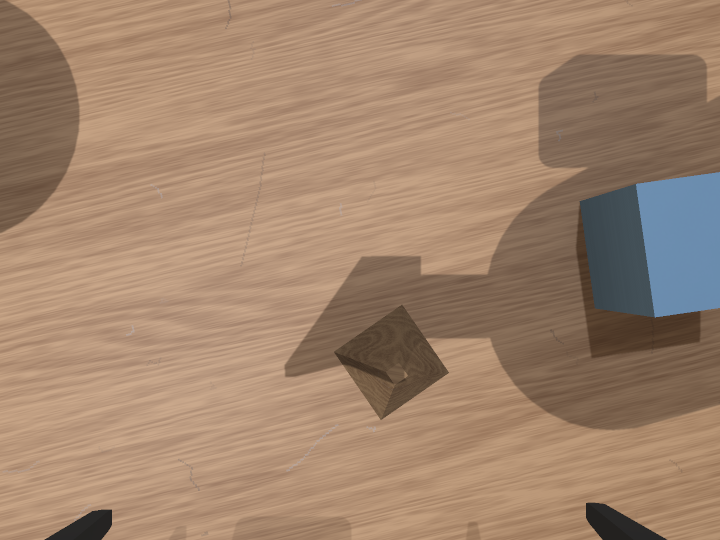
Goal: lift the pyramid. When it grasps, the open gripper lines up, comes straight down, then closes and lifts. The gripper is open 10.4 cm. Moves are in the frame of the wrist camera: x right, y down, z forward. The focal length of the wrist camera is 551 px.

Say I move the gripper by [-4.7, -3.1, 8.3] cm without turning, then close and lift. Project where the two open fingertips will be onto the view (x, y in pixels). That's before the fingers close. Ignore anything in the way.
[84, 332] and [366, 330]

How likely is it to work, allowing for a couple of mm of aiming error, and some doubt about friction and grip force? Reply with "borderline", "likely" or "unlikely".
unlikely

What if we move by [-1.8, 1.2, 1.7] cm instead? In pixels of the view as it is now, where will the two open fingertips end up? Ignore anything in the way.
[68, 533] and [485, 527]

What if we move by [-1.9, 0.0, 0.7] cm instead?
[43, 503] and [493, 497]
